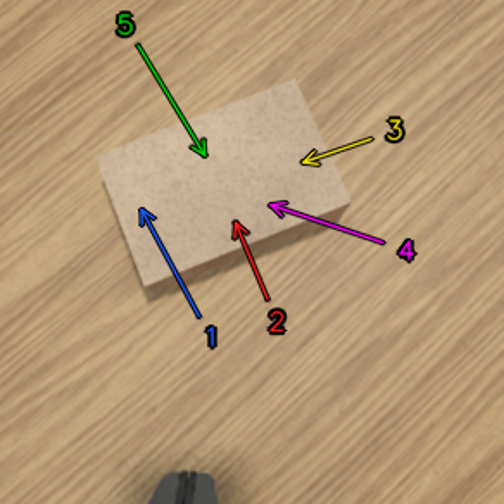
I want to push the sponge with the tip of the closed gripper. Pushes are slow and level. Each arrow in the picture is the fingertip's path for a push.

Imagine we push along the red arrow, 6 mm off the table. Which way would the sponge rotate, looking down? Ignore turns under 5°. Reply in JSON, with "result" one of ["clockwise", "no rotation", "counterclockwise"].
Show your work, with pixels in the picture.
The push goes from (267, 299) to (235, 222).
In the picture, it goes mostly up.
The center of mass is at (223, 187). Projected to the push's height, it's at (224, 191).
The push's line passes through the center of mass.
Pushing up, through the center of mass, slides it with almost no turn.
Answer: {"result": "no rotation"}
